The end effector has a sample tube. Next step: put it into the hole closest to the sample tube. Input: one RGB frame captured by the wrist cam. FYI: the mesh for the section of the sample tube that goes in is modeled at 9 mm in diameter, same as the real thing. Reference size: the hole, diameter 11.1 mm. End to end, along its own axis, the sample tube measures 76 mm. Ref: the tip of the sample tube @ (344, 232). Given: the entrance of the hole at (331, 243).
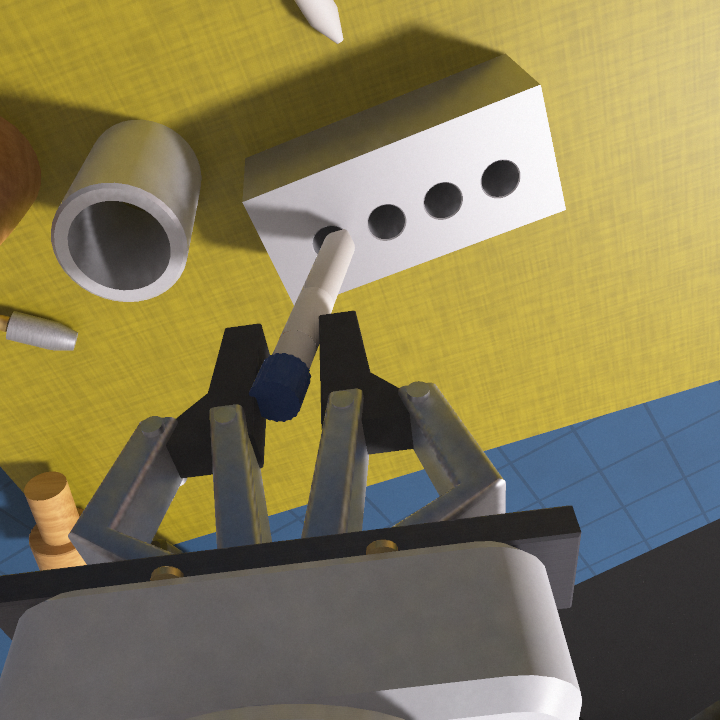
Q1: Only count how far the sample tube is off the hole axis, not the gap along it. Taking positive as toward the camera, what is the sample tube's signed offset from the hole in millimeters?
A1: +3.8 mm
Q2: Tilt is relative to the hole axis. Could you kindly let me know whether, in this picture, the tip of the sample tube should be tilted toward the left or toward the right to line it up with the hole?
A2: The tip should be tilted toward the left.
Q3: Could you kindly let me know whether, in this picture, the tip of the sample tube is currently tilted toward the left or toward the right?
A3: The tip is tilted toward the right.
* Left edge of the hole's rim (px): (313, 247)
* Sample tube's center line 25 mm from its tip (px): (326, 276)
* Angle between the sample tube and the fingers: 14°
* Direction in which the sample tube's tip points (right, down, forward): [0.18, -0.61, 0.78]
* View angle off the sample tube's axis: 30°
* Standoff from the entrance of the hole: 2.1 mm
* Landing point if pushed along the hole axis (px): (344, 229)
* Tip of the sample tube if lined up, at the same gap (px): (331, 246)
